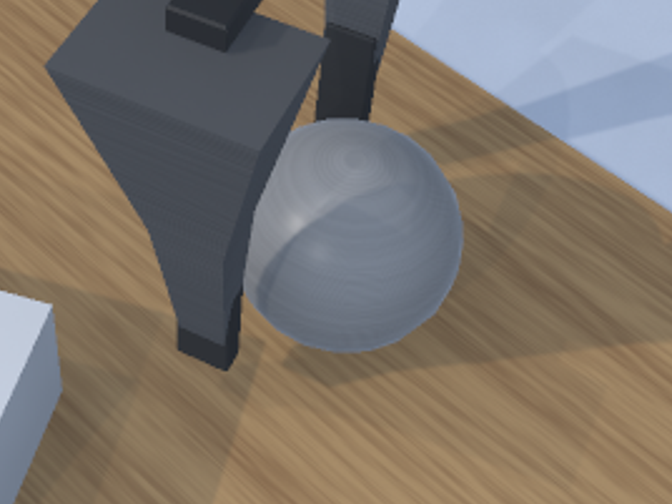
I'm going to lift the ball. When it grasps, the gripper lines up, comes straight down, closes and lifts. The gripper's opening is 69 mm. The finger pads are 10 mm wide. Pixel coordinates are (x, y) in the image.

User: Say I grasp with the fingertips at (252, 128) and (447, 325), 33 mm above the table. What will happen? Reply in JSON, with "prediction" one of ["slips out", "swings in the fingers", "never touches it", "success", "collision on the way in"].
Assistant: {"prediction": "success"}
